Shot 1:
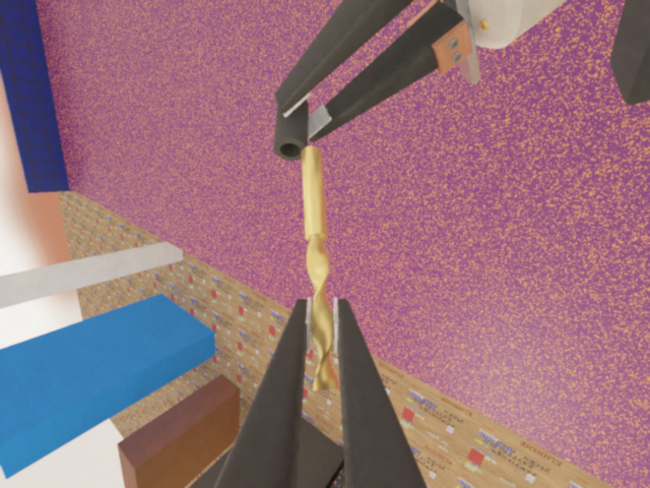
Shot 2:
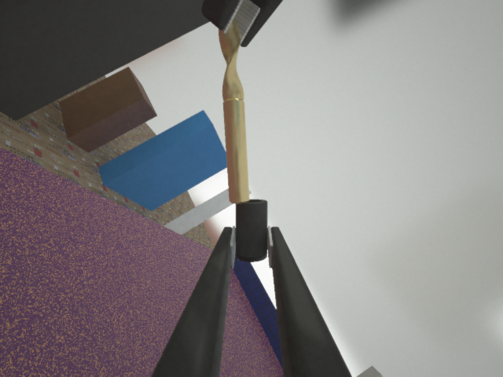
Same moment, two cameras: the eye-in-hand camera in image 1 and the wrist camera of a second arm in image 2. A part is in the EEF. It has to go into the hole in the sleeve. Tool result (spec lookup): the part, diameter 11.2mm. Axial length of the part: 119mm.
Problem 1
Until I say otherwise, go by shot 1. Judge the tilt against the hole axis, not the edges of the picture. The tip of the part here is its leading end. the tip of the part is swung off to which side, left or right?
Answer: left

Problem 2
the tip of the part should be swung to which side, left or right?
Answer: right

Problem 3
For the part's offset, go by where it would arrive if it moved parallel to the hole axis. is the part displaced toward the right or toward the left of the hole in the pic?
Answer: toward the right
